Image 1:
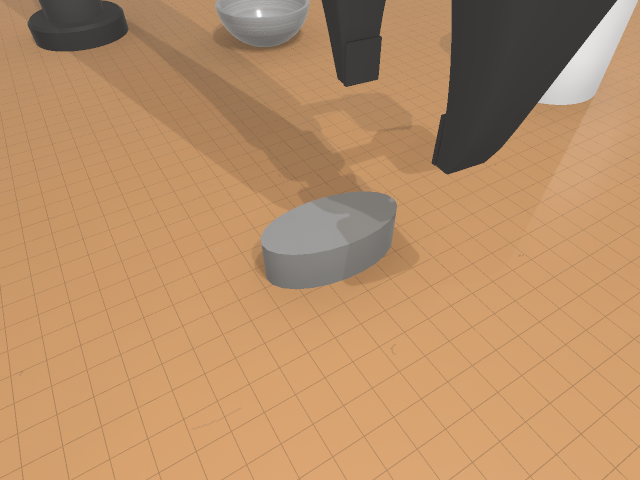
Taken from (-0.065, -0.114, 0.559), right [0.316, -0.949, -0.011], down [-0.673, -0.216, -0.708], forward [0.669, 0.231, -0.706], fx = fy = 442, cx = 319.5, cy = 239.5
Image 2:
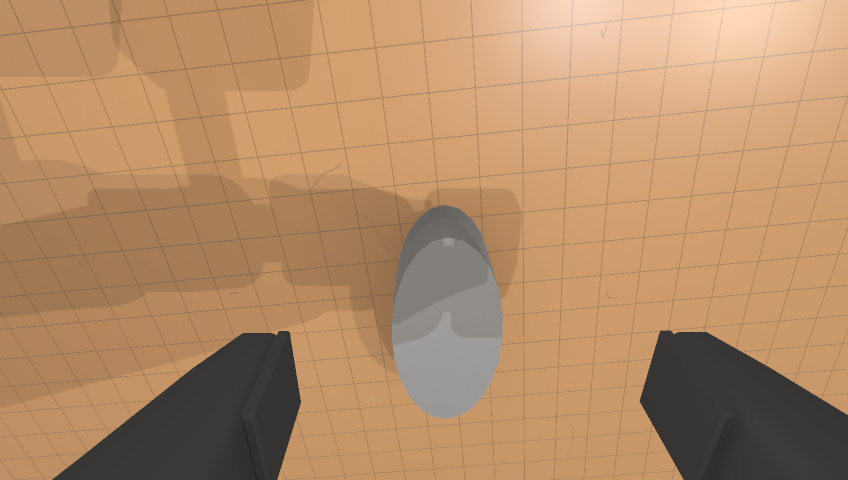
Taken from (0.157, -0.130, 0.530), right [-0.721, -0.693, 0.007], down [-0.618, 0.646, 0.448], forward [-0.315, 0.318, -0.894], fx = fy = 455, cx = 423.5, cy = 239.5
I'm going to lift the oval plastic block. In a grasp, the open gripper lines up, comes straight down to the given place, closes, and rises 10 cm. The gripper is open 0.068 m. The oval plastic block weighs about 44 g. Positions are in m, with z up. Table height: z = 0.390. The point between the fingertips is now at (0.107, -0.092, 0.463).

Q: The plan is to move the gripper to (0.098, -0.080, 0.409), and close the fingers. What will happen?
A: It's held firmly, and lifts cleanly.

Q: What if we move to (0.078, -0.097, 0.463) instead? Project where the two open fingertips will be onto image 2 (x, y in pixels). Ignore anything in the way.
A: (422, 429) and (744, 428)

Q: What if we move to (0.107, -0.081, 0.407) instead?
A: (317, 263) and (535, 263)

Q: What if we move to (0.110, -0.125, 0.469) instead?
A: (398, 267) and (834, 267)

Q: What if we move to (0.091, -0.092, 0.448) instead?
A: (367, 359) and (658, 359)
